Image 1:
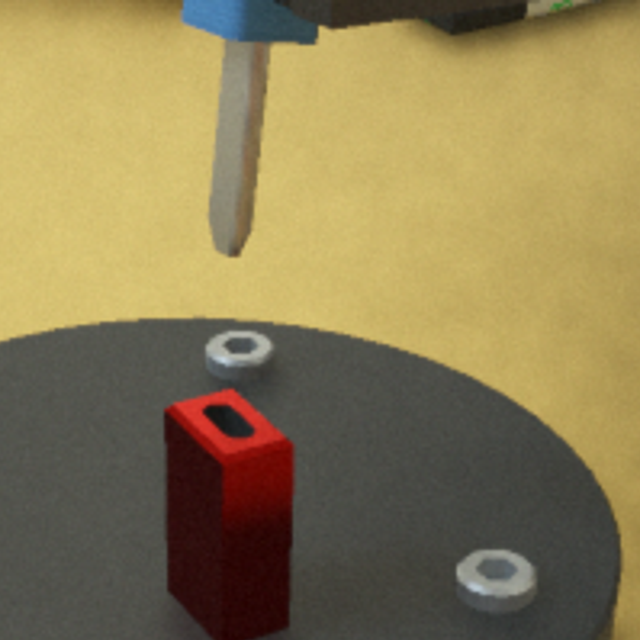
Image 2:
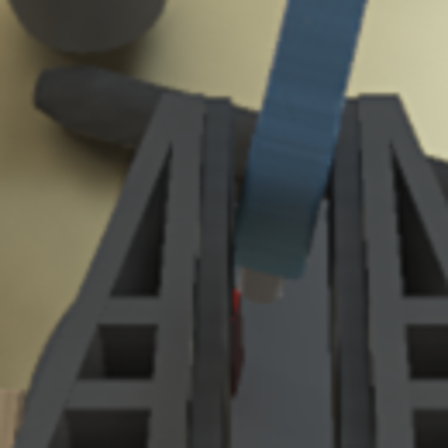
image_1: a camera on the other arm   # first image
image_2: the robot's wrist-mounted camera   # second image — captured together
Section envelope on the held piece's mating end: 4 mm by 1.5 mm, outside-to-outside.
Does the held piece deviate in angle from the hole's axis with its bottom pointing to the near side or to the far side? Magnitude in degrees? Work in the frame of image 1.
13° to the near side
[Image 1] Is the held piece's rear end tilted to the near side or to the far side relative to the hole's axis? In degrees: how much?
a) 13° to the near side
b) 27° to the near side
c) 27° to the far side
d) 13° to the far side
d
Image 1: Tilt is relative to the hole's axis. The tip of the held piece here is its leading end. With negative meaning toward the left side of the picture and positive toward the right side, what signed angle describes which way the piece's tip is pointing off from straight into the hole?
-5°
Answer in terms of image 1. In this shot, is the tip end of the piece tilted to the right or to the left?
It's tilted to the left.
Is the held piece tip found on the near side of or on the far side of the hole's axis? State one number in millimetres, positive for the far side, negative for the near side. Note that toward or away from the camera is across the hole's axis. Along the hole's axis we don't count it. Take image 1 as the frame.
+7.6
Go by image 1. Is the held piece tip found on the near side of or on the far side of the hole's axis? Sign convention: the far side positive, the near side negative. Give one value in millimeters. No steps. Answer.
+7.6
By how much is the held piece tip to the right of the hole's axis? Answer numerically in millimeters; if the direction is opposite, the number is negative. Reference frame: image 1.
-0.2
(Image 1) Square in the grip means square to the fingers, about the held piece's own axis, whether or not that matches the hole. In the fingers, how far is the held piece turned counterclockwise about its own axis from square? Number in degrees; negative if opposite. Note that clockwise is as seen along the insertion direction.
-12
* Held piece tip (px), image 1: [226, 253]
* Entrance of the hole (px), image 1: [228, 420]
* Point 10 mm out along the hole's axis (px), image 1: [229, 267]
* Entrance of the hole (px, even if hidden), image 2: [199, 300]
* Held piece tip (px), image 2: [257, 297]
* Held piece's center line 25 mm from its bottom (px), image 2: [285, 180]
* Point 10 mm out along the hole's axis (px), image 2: [194, 241]
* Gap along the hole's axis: 7.2 mm
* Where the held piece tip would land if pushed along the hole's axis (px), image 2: [259, 339]
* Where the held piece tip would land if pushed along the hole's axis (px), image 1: [226, 359]
